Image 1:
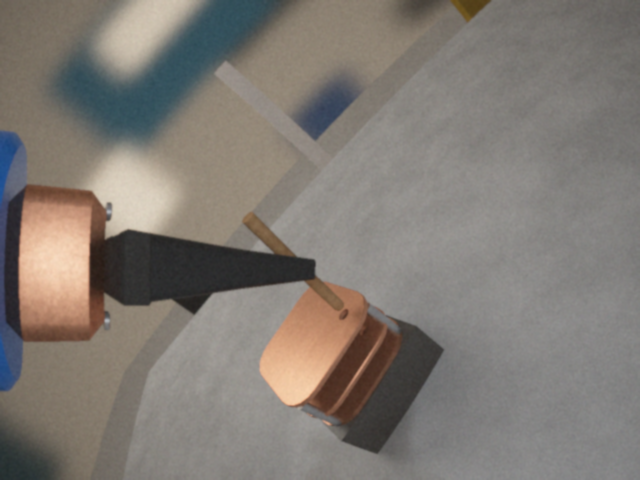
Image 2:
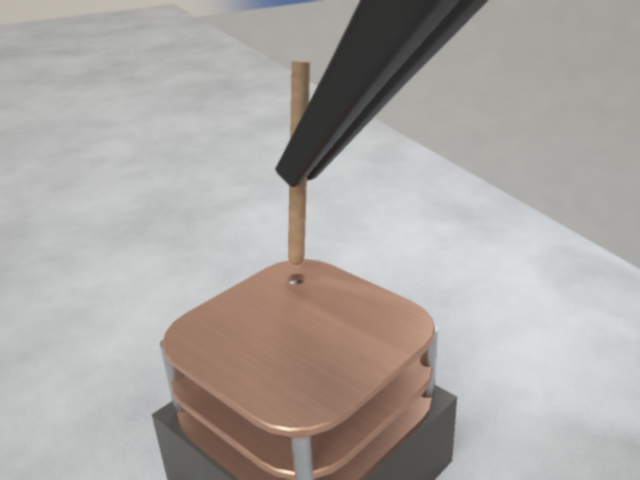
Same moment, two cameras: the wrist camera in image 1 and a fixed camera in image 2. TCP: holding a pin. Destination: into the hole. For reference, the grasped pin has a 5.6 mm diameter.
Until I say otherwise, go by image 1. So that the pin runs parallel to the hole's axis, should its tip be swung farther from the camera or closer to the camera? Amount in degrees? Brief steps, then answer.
If it were straight, the pin would be seen about 58° from end-on
It's seen about 48° from end-on
Its tail end leans 58 - 48 = 10° closer to the camera, so its tip points farther from the camera
Answer: 10° closer
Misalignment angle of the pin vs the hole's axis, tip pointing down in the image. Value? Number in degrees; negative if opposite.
5
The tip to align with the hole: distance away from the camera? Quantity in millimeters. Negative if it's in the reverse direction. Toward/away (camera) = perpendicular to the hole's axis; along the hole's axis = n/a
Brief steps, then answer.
Image 1: tip at [341, 307], hole at [343, 314]
Image 2: tip at [296, 264], hole at [296, 278]
Let g be the gap along the axis, d the offset away from image 1's camera, and s the offset downward in image 1
s ≈ -1.9 mm
In image 1 it looks 2.8 mm out along the axis: 0.84 g + 0.55 d = 2.8
In image 2 it looks 4.9 mm out along the axis: 0.84 g - 0.31 d - 0.44 s = 4.9
Solving: g = 4.3 mm, d = -1.5 mm
Answer: 1.5
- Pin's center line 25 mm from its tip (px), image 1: [309, 278]
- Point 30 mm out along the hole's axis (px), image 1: [298, 280]
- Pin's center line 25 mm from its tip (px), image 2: [297, 190]
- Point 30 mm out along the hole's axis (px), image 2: [290, 197]
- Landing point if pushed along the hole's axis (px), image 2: [296, 275]
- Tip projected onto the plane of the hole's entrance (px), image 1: [347, 312]
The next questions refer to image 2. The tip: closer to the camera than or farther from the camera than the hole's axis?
Farther
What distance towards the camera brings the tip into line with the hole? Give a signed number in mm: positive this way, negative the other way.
2.3
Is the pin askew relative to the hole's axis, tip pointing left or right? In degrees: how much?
5° left
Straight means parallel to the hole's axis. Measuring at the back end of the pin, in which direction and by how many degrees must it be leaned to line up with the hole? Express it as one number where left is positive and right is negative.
+5°
